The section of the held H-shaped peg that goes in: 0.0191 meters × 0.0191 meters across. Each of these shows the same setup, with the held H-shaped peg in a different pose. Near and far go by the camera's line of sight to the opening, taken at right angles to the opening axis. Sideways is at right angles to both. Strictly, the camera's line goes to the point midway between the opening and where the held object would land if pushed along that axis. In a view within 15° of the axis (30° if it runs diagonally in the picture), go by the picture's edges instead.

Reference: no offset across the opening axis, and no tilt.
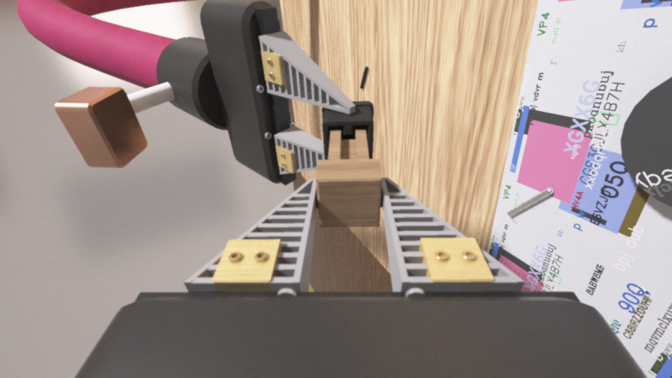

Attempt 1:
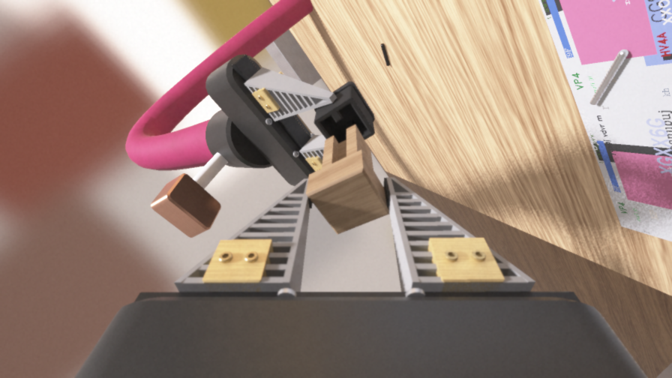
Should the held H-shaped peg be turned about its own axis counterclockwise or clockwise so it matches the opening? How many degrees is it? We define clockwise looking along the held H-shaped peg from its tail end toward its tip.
counterclockwise, 4.2 degrees

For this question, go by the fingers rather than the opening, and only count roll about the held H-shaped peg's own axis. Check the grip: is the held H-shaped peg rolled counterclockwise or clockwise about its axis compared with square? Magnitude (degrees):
counterclockwise, 27.6 degrees

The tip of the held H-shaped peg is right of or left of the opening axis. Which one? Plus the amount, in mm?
right, 2 mm

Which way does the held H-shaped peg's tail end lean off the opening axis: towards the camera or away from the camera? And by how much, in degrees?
towards, 0.4 degrees

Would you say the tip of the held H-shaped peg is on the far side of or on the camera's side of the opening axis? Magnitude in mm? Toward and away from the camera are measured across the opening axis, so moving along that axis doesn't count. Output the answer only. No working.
far side, 2 mm
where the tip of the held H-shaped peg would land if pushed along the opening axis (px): (348, 130)

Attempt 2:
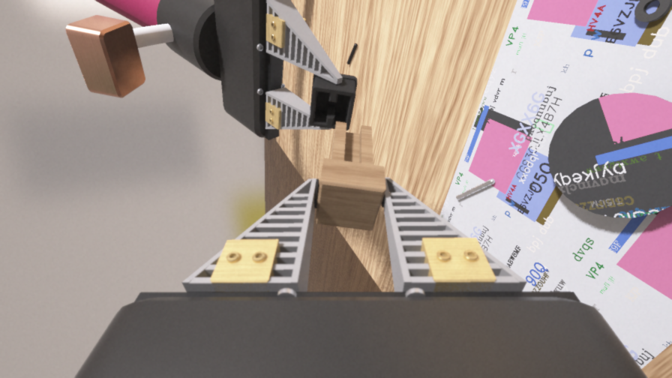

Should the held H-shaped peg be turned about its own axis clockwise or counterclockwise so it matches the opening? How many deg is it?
clockwise, 0.6 degrees

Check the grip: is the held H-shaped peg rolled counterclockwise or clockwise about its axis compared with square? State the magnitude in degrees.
clockwise, 9.5 degrees

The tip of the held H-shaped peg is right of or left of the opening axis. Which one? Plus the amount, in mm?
right, 13 mm

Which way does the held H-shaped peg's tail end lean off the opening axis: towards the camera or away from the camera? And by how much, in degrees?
away, 3.2 degrees

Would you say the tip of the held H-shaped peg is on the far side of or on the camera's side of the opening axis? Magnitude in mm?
camera's side, 4 mm
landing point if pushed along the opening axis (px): (351, 104)

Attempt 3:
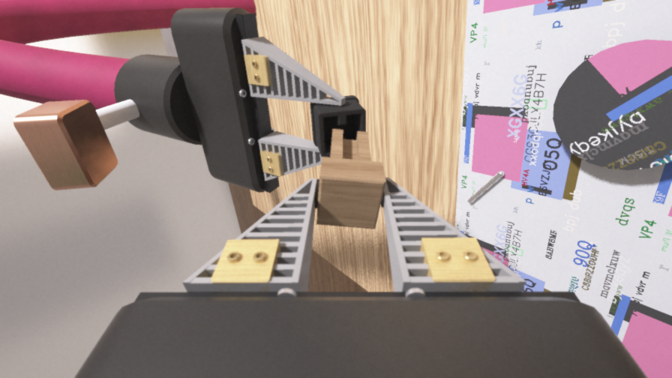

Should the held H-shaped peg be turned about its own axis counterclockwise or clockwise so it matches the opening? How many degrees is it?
counterclockwise, 7.2 degrees

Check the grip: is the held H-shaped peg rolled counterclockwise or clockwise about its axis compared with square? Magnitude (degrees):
clockwise, 7.2 degrees

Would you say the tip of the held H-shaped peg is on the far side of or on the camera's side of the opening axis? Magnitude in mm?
far side, 2 mm
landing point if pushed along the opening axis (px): (343, 137)

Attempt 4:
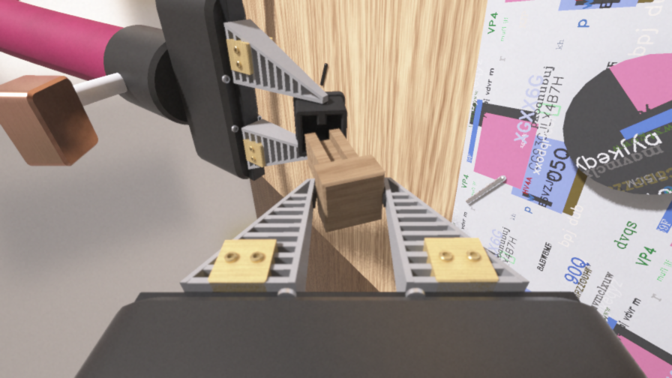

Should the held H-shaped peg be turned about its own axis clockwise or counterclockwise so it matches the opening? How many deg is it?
clockwise, 2.7 degrees

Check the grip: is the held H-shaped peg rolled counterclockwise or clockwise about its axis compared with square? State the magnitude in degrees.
clockwise, 0.1 degrees

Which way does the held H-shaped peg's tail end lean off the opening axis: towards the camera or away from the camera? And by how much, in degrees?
away, 1.4 degrees

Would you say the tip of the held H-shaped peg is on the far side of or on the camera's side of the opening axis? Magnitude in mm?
far side, 5 mm
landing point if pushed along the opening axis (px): (322, 142)

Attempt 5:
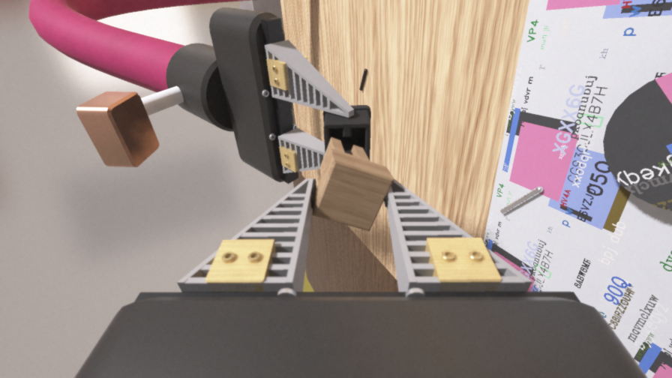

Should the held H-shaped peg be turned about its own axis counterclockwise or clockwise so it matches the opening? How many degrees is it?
counterclockwise, 22.7 degrees

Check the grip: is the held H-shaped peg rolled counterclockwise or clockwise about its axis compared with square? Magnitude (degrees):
clockwise, 22.1 degrees

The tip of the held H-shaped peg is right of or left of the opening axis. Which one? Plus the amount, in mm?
left, 4 mm

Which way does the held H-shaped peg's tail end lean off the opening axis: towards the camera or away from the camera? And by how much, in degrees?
towards, 11.7 degrees

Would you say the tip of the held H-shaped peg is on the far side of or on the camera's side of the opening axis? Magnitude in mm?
0 mm
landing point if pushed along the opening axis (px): (341, 145)

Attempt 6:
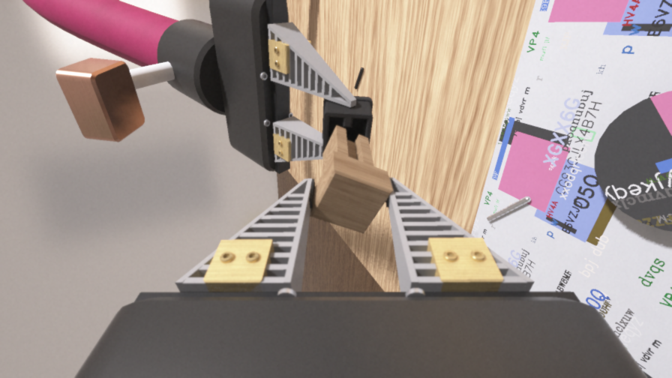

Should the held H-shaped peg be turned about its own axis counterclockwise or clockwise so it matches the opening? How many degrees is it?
counterclockwise, 20.8 degrees

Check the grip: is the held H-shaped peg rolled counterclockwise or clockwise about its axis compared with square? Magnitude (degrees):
clockwise, 26.1 degrees

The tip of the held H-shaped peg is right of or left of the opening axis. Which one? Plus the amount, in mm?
left, 1 mm

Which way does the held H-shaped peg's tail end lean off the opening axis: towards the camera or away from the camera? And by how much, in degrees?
away, 0.2 degrees

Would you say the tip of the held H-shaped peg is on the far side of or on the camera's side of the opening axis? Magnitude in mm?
0 mm
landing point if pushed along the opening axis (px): (345, 136)

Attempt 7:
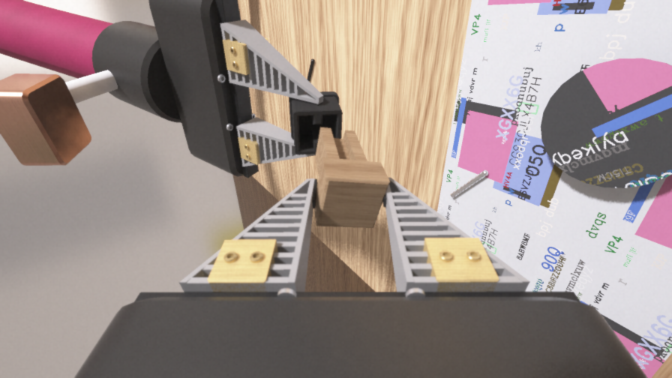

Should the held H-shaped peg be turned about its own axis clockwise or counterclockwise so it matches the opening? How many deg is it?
counterclockwise, 9.0 degrees

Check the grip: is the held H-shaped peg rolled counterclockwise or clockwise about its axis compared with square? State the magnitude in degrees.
clockwise, 13.1 degrees

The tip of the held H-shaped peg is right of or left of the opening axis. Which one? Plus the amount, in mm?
right, 7 mm

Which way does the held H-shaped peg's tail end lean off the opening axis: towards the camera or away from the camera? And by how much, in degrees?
away, 0.4 degrees

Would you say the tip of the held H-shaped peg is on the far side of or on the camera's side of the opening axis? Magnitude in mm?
far side, 3 mm
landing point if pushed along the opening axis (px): (331, 134)
